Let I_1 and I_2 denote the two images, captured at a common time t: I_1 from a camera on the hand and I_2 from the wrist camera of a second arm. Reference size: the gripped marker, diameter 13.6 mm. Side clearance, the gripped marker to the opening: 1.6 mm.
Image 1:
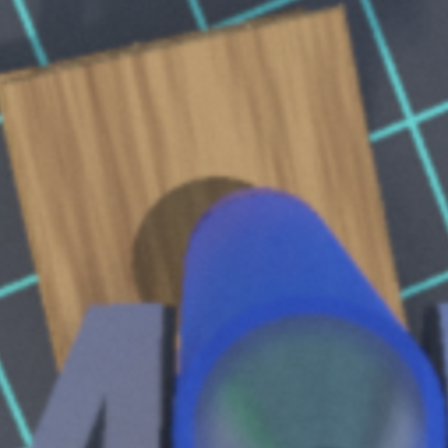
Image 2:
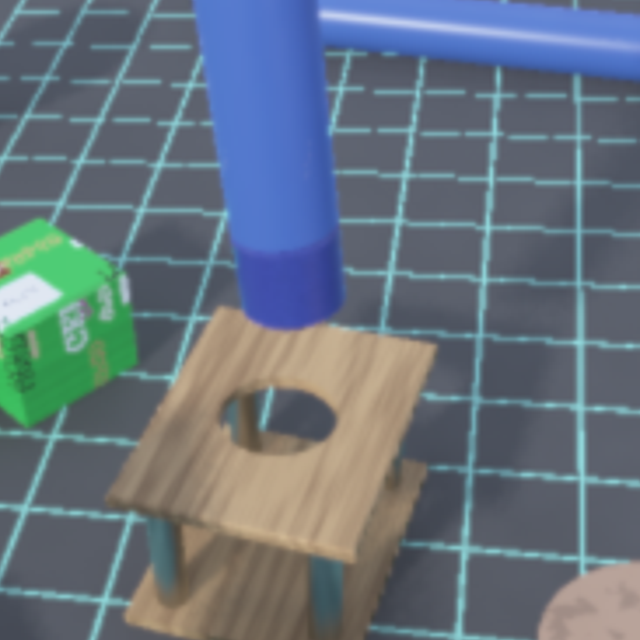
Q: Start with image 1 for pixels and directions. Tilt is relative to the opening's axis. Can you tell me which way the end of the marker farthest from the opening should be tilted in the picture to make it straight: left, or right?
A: Right
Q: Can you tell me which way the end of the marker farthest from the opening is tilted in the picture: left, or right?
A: Left
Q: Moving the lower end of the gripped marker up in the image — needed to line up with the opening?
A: No
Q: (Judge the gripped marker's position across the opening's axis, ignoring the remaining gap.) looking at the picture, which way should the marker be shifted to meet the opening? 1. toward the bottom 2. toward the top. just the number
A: 1
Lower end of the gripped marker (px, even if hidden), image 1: x=260, y=261
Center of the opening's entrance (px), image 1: x=215, y=261
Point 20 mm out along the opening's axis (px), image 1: x=242, y=282
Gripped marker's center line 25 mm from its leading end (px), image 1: x=267, y=287
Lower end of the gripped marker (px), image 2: x=294, y=305
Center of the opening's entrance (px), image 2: x=278, y=415
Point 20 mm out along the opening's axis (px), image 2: x=275, y=298
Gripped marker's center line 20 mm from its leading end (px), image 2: x=276, y=165
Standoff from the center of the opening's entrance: 18.4 mm
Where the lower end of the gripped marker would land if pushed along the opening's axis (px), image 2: x=296, y=411
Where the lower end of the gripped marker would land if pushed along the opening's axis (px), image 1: x=234, y=243
